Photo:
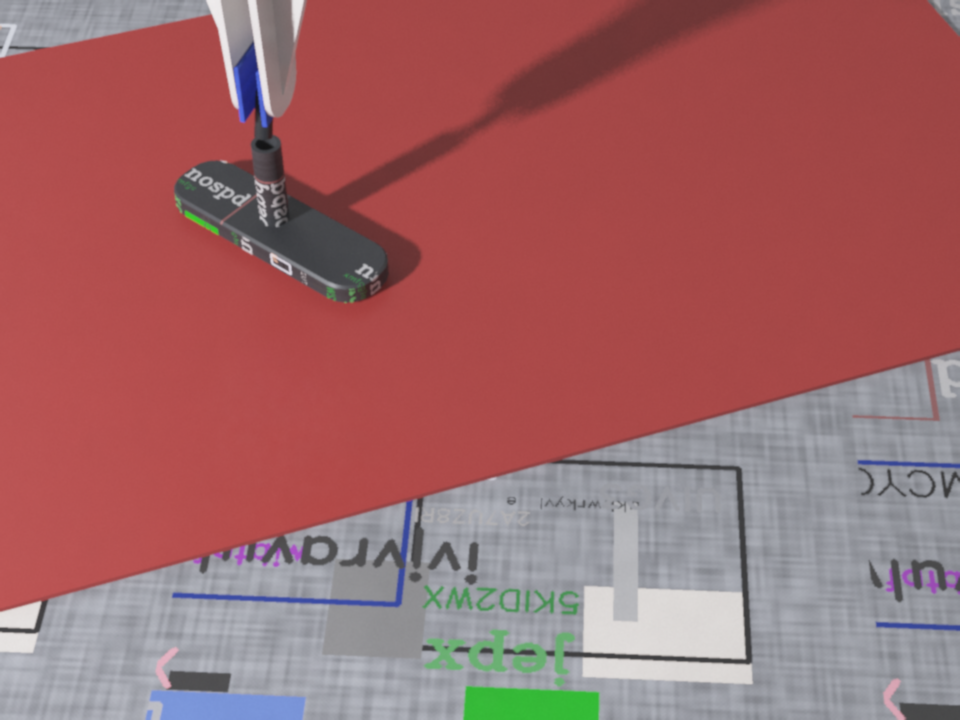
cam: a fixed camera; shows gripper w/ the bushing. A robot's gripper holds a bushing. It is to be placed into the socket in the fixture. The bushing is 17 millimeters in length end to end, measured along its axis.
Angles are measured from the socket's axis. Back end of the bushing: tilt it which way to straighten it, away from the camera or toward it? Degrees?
Toward the camera, 18°
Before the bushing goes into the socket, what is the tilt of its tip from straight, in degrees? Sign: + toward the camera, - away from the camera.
+18°
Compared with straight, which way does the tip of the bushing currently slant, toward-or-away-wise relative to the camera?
Toward the camera
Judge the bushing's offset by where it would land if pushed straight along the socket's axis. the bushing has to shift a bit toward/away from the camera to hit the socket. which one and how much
away, 1 mm
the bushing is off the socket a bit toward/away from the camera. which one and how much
toward, 1 mm
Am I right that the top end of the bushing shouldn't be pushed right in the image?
Yes
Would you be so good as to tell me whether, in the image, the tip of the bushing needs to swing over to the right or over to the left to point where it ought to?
It needs to swing 8° over to the right.
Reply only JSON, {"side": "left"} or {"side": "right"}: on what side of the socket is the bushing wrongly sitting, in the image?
{"side": "left"}
